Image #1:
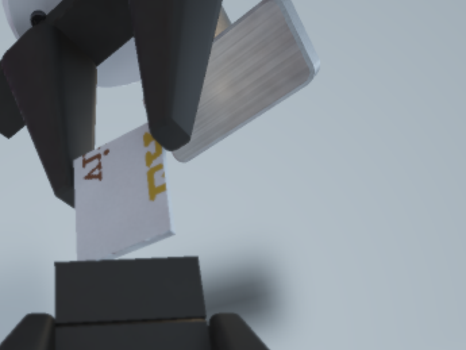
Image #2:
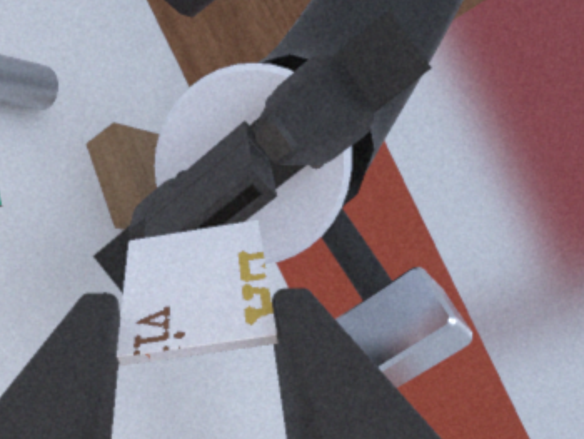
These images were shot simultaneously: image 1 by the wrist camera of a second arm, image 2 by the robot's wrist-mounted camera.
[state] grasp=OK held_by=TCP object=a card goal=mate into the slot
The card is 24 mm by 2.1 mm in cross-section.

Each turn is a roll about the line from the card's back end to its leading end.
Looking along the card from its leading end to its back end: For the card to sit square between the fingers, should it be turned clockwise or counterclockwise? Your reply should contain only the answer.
counterclockwise
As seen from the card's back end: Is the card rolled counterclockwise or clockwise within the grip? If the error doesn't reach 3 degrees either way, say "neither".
counterclockwise
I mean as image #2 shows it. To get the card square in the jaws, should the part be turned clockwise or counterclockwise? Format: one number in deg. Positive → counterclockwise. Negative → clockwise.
-9
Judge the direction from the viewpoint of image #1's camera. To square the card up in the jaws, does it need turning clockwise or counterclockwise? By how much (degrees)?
counterclockwise, 9 degrees
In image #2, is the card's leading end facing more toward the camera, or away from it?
away
